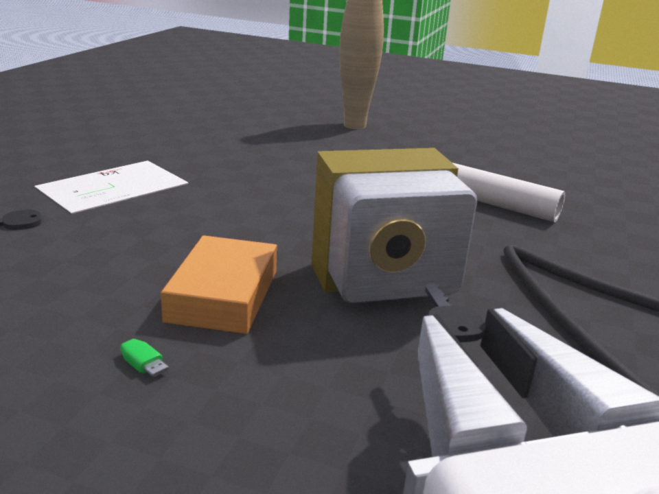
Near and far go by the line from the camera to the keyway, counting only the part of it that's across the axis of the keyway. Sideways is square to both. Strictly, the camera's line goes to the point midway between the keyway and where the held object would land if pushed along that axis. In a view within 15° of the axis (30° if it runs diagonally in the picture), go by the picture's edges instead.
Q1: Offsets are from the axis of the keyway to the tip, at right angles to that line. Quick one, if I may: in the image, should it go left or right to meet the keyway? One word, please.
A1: left
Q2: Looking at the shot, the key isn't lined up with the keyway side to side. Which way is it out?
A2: Right
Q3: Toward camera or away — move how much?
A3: 4 mm toward the camera.
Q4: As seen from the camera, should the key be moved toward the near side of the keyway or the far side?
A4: near
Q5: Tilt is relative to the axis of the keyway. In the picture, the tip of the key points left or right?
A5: right
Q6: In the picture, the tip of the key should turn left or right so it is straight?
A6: left
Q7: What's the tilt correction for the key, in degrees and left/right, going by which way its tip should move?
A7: 2° left
